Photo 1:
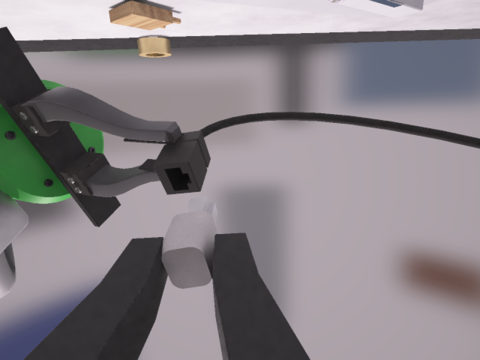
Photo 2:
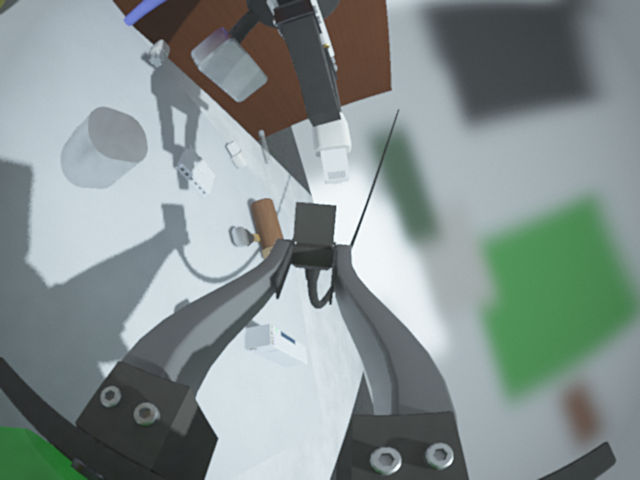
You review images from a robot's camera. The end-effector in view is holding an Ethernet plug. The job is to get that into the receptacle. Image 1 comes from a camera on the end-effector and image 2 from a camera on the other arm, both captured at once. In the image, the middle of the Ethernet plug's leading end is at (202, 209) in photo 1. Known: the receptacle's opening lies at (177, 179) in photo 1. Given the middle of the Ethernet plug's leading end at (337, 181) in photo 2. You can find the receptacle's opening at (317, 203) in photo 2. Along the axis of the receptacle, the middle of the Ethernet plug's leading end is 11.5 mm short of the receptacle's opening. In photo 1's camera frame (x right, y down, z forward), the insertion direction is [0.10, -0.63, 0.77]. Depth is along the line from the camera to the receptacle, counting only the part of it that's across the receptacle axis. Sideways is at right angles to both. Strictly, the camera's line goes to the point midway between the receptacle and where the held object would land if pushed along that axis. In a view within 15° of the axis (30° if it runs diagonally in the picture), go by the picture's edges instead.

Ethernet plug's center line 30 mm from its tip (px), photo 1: (188, 261)
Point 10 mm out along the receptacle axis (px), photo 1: (170, 195)
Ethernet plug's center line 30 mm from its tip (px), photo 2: (328, 123)
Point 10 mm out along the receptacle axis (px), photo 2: (319, 180)
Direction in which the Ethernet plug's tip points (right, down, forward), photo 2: [0.13, 0.99, -0.03]
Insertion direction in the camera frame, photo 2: [-0.08, 0.99, 0.11]
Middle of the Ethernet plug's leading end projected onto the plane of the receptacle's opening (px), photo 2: (335, 205)
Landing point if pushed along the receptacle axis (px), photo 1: (208, 190)
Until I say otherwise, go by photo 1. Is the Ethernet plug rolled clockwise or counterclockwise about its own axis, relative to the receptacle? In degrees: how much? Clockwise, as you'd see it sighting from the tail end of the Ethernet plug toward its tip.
Counterclockwise, 1 deg
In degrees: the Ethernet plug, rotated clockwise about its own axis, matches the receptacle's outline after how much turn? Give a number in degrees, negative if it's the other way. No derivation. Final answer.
1
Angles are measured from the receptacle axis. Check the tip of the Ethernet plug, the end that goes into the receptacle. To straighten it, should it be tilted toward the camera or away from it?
Toward the camera
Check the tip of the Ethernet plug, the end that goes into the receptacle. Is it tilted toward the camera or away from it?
Away from it
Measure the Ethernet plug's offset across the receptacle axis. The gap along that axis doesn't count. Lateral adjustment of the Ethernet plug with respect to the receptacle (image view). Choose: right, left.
Left
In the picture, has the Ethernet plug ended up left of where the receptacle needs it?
No
